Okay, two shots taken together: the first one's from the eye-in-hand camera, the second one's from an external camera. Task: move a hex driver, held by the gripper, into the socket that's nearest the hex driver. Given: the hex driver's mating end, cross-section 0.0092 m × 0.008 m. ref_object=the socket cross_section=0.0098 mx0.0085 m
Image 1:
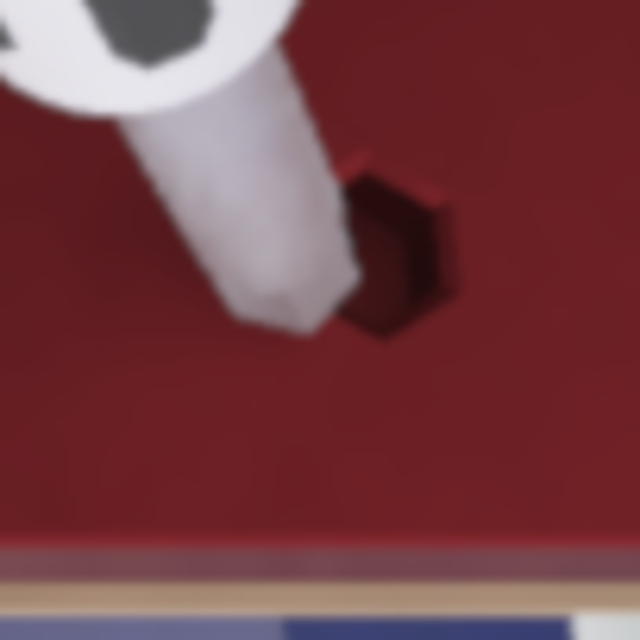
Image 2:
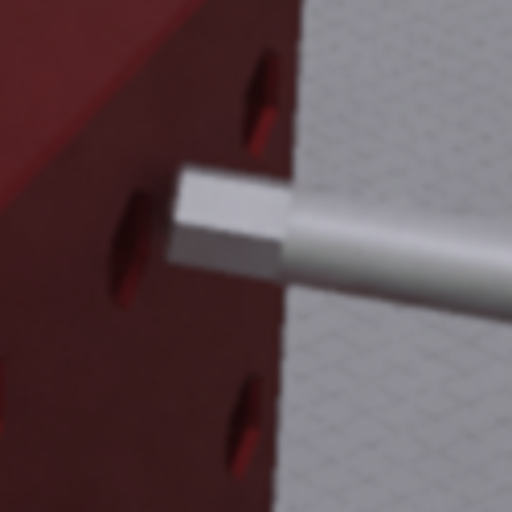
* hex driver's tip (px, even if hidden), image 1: (287, 263)
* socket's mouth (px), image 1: (374, 244)
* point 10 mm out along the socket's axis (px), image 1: (406, 215)
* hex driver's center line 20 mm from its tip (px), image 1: (237, 163)
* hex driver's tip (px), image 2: (169, 211)
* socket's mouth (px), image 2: (130, 249)
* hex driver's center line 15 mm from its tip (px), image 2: (339, 241)
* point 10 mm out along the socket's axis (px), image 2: (239, 271)
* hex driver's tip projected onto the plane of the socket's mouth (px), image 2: (155, 208)
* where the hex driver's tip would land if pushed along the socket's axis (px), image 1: (284, 267)

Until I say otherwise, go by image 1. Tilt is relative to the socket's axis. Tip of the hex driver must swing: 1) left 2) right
1

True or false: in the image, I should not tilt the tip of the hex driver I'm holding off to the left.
False

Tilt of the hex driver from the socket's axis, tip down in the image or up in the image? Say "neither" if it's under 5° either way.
down

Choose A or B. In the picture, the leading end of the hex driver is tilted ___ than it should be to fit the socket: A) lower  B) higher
A

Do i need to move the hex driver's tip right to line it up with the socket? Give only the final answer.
yes

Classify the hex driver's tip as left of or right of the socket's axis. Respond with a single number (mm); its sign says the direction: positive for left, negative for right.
6

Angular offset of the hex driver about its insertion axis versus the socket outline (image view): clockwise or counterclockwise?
counterclockwise

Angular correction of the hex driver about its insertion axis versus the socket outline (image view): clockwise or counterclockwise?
clockwise

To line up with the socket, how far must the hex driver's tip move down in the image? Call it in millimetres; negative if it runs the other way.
-1

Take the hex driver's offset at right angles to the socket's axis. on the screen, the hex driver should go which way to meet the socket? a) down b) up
b

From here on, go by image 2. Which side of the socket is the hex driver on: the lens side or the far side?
the far side

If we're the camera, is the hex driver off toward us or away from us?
away from us

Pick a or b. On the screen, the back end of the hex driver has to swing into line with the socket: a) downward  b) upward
a

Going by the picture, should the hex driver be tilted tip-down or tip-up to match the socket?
tip-up
